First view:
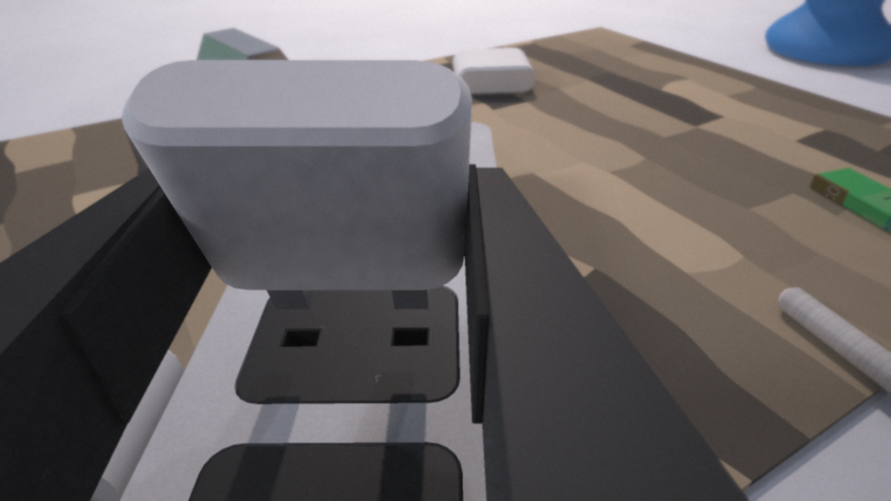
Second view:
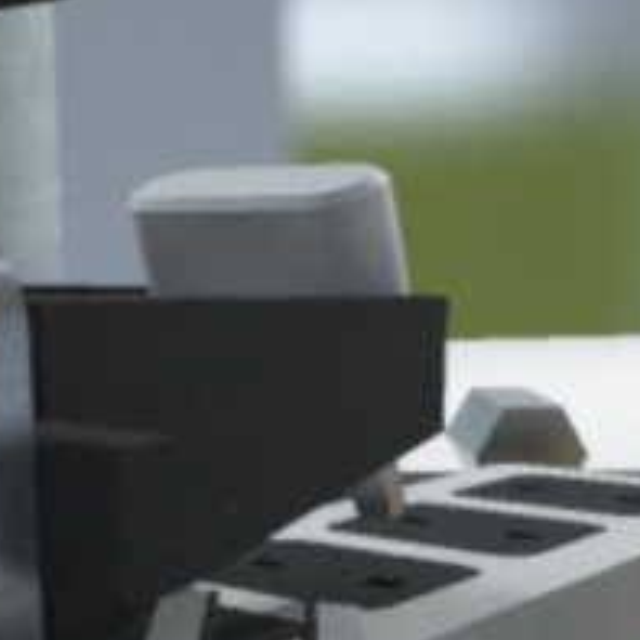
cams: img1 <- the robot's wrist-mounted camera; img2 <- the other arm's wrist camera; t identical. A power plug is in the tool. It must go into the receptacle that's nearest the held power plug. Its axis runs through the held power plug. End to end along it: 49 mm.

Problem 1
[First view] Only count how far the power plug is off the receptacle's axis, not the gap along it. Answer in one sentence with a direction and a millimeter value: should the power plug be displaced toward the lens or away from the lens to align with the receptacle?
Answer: It should be displaced 1 mm away from the lens.
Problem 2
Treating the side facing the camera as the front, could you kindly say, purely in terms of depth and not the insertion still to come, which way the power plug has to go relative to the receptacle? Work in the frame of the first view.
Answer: Toward the back
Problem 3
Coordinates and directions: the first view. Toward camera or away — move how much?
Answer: 1 mm away from the camera.
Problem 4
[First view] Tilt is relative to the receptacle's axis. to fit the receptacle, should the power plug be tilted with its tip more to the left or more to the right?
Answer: left
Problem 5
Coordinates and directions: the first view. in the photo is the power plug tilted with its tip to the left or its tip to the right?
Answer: right
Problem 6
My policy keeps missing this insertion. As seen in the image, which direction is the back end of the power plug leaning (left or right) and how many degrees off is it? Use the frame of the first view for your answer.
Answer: Left, 4 degrees
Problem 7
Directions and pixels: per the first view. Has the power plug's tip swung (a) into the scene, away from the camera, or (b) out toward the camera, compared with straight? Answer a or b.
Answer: a
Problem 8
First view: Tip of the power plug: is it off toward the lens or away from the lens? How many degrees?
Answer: Away from the lens, 20°
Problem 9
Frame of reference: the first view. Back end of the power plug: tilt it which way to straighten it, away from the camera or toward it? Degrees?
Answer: Away from the camera, 20°
